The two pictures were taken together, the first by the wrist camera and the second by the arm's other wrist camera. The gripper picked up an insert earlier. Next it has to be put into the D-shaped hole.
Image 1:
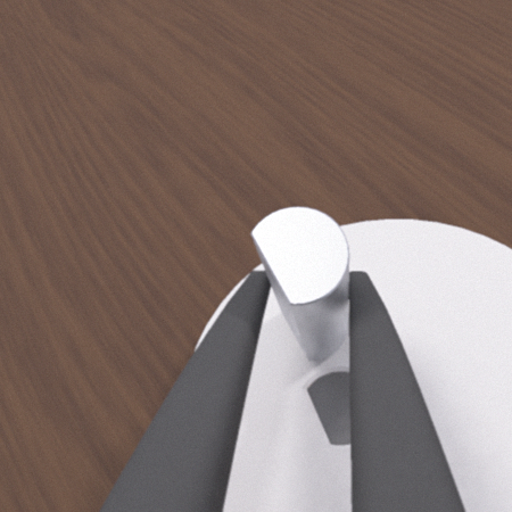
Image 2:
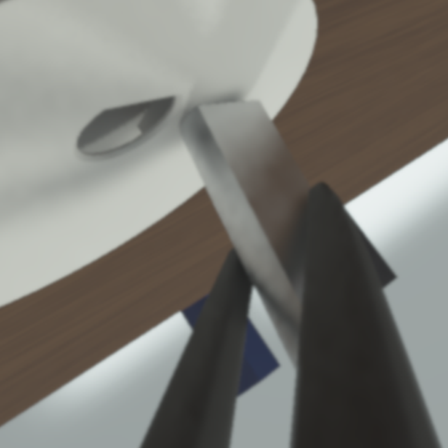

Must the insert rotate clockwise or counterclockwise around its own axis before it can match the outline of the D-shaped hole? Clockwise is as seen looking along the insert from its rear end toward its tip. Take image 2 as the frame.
clockwise

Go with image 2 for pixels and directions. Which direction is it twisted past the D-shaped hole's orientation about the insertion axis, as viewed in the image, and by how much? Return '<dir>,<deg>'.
counterclockwise,7

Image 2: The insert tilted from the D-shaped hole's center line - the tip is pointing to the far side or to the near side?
far side

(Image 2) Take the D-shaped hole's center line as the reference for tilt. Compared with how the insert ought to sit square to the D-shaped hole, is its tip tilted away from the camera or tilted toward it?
Away from the camera

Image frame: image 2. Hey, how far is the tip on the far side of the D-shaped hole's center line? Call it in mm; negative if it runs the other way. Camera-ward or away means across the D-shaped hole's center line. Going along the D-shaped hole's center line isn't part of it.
17.2

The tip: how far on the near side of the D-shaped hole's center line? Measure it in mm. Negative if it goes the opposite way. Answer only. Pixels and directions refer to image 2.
-17.2

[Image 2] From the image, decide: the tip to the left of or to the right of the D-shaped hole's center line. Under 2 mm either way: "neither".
right

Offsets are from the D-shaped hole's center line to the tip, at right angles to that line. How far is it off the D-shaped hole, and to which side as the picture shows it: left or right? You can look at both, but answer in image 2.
15.8 mm to the right

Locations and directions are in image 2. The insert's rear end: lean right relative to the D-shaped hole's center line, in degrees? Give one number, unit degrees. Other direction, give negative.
-7

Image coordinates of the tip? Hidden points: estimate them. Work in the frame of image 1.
(312, 326)

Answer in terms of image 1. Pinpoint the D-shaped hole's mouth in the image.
(340, 406)

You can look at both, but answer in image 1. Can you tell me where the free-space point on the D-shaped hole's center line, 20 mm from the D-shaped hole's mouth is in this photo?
(336, 379)

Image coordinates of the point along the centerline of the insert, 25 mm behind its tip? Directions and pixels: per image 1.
(306, 300)

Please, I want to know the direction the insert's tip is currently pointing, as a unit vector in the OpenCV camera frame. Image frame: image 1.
[0.00, 0.47, 0.88]

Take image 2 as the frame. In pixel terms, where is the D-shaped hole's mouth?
(130, 124)

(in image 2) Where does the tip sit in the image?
(220, 117)

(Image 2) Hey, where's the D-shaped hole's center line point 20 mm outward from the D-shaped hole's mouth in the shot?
(186, 209)

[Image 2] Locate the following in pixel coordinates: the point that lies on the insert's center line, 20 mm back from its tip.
(259, 190)

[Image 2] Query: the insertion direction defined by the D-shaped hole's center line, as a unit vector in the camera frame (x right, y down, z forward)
[-0.59, -0.77, 0.25]

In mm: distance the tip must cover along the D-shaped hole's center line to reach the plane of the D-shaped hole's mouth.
2.5 mm

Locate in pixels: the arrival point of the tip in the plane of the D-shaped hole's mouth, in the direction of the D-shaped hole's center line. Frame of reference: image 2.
(214, 109)

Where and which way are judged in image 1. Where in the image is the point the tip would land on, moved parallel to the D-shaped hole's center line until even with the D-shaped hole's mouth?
(313, 330)
